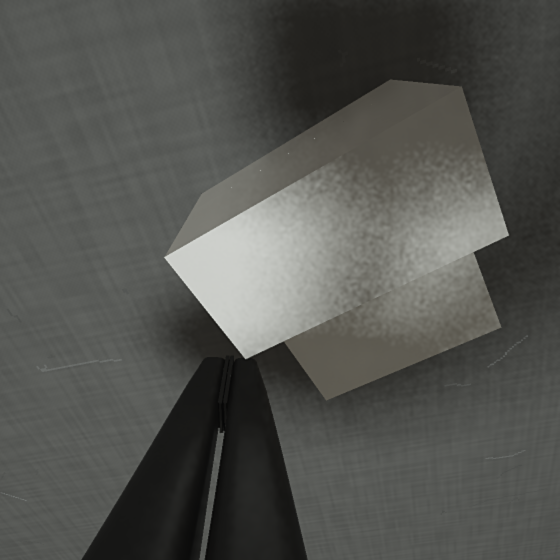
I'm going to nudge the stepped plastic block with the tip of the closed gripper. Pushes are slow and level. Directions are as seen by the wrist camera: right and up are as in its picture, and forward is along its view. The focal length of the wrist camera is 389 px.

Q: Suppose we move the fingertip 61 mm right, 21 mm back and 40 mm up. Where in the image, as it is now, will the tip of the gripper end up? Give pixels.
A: (495, 210)

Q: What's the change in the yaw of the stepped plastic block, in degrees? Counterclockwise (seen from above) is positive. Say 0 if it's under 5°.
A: 0

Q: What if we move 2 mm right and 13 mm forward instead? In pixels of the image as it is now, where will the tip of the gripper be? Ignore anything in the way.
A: (241, 360)

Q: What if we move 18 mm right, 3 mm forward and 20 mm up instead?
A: (294, 296)

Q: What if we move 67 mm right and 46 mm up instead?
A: (474, 202)

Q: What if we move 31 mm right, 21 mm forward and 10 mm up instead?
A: (334, 324)
